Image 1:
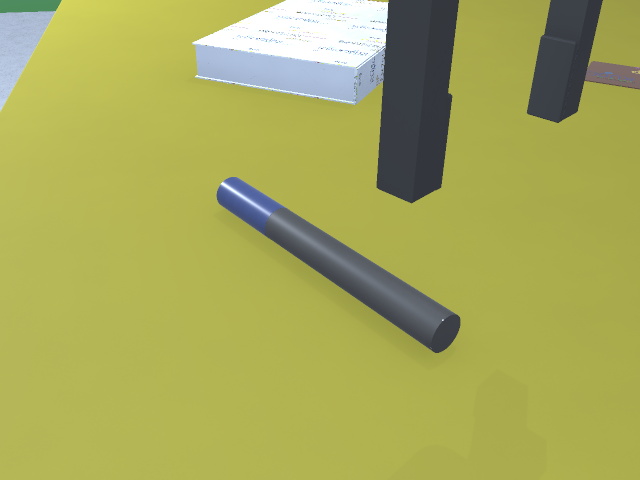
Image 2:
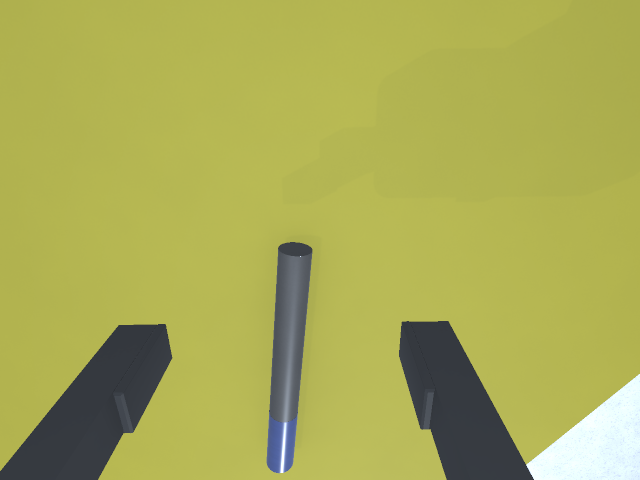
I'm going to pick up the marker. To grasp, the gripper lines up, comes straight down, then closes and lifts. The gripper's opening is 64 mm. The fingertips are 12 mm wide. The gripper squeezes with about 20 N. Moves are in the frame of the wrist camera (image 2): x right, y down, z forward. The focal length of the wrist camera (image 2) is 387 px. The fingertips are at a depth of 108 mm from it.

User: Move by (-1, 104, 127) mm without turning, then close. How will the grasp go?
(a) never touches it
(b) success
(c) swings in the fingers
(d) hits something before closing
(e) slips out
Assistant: b

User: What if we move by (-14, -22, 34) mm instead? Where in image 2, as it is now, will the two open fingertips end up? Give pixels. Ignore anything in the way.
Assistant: (167, 256) and (342, 254)

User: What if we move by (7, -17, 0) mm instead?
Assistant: (193, 281) and (423, 278)

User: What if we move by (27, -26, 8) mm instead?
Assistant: (271, 247) and (485, 244)

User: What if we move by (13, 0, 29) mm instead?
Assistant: (237, 319) and (418, 317)

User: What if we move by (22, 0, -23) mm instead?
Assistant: (228, 368) and (522, 365)

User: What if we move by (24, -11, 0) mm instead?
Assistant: (254, 300) and (484, 297)

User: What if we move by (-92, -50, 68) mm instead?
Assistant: (25, 190) and (166, 189)
